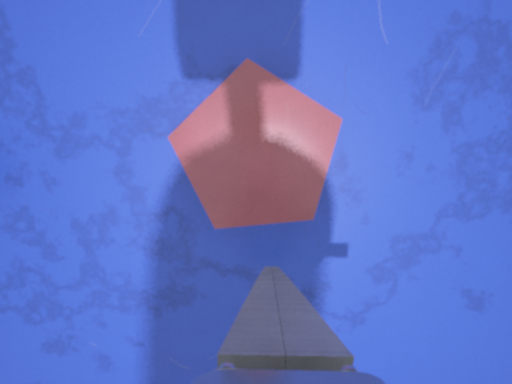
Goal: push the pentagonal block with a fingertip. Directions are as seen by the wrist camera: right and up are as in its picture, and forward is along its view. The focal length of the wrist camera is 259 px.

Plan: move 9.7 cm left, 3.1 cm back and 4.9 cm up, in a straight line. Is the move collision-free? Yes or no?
Yes

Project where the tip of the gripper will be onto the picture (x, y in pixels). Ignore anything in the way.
(63, 186)

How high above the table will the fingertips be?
2.7 cm

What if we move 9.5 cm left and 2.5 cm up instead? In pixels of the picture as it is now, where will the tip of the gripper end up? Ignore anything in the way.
(106, 228)
